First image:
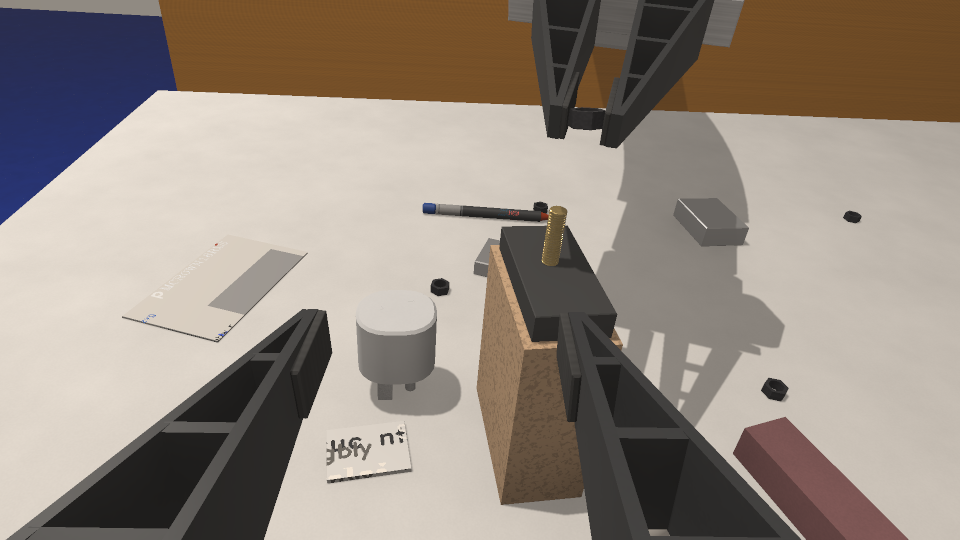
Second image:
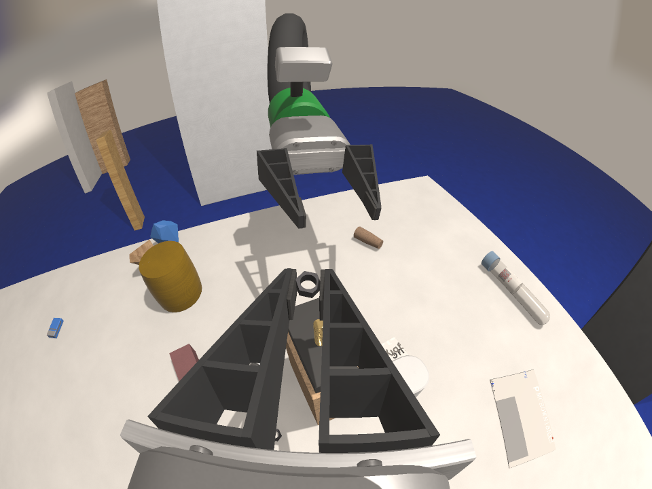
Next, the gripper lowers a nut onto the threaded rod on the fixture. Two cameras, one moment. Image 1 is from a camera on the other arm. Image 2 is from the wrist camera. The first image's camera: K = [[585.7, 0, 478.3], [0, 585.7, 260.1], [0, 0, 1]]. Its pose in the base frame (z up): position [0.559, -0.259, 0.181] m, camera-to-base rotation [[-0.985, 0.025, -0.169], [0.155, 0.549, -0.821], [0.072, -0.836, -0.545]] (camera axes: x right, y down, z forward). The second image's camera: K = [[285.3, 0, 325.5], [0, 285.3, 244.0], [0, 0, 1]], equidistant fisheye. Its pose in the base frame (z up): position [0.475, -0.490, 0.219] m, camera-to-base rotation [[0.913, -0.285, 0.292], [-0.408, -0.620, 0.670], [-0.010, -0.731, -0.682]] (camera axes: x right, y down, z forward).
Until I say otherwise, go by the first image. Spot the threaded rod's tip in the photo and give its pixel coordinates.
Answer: (558, 209)
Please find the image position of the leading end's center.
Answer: (585, 127)
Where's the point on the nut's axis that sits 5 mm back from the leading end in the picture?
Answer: (587, 110)
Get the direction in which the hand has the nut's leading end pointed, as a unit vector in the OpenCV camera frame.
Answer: [-0.01, 0.93, 0.37]
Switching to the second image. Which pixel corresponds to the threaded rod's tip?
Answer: (319, 323)
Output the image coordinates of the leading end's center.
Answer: (307, 287)
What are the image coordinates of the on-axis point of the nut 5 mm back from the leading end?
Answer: (308, 281)
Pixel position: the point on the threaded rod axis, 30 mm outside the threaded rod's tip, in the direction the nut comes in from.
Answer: (317, 287)
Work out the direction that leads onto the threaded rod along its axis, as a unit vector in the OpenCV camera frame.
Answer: [0.01, 0.73, 0.68]
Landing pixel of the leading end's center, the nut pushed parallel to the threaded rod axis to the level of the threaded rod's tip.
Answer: (311, 322)
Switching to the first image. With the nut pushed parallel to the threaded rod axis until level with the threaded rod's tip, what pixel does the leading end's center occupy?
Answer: (570, 213)
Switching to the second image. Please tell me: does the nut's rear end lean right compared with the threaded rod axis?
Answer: yes
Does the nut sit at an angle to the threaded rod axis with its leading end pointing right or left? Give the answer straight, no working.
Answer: left
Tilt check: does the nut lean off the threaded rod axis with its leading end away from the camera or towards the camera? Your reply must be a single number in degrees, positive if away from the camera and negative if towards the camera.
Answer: 11
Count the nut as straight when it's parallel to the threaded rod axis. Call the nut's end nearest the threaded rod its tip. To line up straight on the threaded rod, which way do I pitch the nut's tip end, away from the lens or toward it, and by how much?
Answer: Toward the lens, 11°
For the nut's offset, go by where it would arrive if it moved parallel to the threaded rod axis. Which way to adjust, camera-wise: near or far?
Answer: Near.
